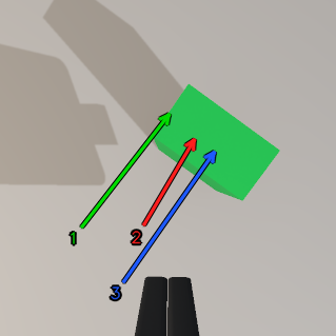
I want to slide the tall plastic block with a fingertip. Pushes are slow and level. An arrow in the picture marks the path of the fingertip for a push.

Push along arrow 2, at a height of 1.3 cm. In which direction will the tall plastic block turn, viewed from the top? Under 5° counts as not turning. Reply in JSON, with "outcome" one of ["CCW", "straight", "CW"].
{"outcome": "CW"}
